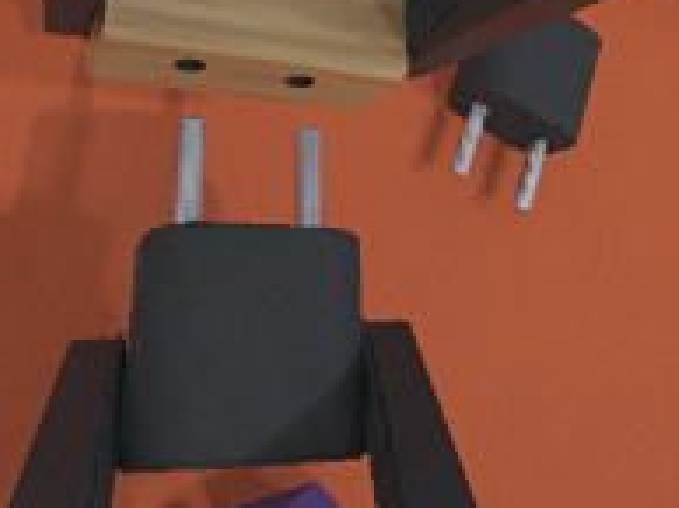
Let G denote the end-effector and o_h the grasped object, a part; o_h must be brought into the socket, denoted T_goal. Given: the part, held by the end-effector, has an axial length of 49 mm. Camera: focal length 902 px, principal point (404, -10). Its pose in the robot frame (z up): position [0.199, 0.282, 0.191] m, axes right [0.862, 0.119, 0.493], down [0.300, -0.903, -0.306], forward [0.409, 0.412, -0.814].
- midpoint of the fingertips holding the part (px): (245, 352)
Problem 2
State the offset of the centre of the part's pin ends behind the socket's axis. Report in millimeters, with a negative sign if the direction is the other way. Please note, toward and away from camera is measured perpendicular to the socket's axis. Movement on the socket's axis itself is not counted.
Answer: -2
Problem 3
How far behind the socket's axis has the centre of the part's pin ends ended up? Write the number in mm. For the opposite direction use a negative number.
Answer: -2
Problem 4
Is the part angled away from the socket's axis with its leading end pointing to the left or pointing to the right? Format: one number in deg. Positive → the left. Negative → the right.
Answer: +1
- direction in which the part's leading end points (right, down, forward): [-0.05, -0.88, 0.47]
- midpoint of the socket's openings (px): (246, 73)
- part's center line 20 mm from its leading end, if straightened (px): (247, 250)
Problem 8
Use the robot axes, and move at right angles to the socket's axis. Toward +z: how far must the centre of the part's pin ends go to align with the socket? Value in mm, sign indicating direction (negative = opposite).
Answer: -2
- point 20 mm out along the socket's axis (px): (241, 190)
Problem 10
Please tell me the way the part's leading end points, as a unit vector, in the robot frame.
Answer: [-0.12, 0.98, -0.14]
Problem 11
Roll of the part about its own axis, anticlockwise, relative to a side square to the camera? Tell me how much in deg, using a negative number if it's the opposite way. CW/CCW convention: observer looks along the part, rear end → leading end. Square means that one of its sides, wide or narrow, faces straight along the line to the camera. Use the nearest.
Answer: -13
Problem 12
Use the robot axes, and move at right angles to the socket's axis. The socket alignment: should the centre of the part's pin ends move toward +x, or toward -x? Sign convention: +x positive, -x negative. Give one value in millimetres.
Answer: -1
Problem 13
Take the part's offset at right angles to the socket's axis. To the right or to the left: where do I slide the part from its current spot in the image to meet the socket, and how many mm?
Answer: To the left, 1 mm
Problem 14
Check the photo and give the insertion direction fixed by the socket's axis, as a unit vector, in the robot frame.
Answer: [-0.10, 0.98, -0.15]
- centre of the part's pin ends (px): (252, 125)
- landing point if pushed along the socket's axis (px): (254, 69)
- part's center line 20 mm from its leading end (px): (248, 250)
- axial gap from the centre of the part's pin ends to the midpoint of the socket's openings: 10 mm
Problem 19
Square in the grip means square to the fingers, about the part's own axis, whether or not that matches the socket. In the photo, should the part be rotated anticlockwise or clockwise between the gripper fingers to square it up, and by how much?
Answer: It should be rotated 14° anticlockwise between the fingers.
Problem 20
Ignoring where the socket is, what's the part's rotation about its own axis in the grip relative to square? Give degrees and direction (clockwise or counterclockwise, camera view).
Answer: 14° clockwise
